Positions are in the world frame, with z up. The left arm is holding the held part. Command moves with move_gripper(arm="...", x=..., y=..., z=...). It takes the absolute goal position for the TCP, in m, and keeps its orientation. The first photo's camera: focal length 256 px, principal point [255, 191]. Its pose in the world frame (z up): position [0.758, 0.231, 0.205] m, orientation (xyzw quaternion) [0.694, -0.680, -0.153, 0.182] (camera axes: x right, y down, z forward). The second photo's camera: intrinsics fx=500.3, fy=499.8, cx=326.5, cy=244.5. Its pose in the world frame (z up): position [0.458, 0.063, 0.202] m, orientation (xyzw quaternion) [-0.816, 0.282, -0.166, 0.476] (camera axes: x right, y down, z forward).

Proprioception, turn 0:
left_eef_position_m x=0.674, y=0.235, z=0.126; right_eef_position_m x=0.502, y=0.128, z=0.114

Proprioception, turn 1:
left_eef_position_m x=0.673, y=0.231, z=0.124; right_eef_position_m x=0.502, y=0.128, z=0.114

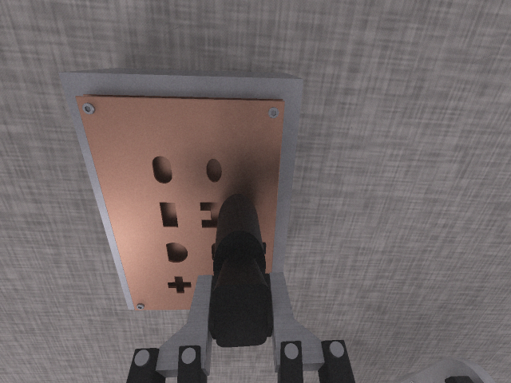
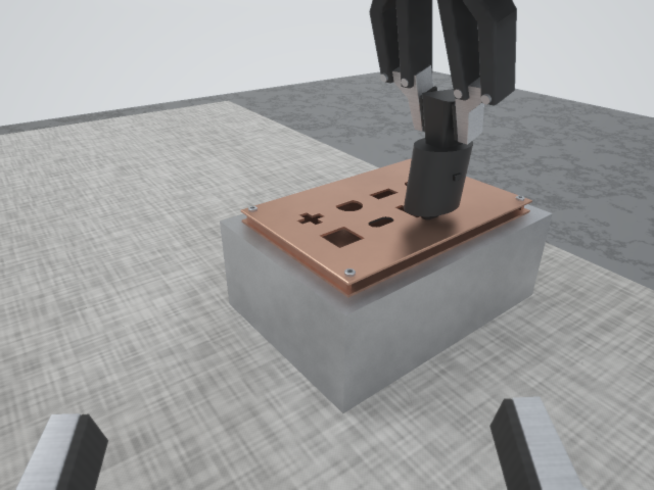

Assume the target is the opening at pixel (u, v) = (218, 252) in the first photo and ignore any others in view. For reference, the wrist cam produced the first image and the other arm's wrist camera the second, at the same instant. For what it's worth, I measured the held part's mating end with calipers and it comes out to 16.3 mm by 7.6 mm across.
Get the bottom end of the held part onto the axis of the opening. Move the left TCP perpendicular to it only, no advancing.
move_gripper(arm="left", x=0.646, y=0.244, z=0.124)
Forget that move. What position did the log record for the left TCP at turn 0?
x=0.674, y=0.235, z=0.126
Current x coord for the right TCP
0.502
